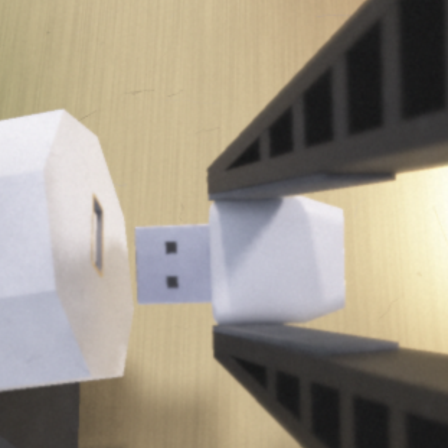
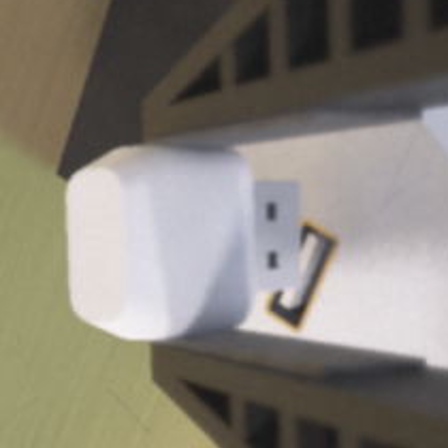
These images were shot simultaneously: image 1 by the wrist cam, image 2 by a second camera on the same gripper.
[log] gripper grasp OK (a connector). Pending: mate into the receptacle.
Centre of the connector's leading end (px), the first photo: (138, 265)
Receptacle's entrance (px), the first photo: (97, 234)
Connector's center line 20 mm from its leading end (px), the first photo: (266, 261)
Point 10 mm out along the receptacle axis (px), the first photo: (157, 225)
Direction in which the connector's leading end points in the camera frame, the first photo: [-0.98, 0.02, 0.19]
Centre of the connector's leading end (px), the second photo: (284, 234)
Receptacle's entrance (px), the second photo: (301, 276)
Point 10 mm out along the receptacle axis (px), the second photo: (253, 290)
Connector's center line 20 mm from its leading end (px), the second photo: (172, 241)
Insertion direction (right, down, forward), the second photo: [0.65, -0.19, 0.73]
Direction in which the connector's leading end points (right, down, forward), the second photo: [0.68, -0.08, 0.73]
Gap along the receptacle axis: 7 mm
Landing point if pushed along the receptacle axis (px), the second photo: (316, 226)
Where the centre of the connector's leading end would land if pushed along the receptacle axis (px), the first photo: (98, 271)

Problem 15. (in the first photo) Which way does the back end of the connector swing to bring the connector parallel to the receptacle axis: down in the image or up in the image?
Up

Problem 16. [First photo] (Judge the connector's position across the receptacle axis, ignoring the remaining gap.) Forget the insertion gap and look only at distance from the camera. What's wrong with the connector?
Too close to the camera.

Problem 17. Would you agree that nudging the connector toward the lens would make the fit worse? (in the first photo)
Yes

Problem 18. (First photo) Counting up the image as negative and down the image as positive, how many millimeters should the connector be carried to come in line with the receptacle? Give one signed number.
-6 mm

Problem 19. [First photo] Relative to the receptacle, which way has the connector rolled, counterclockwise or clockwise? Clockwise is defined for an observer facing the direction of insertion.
Counterclockwise

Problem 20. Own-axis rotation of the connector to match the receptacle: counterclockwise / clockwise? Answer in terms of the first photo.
Clockwise

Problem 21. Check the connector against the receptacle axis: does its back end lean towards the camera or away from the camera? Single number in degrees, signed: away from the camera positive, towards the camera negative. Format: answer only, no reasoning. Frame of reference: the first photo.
1
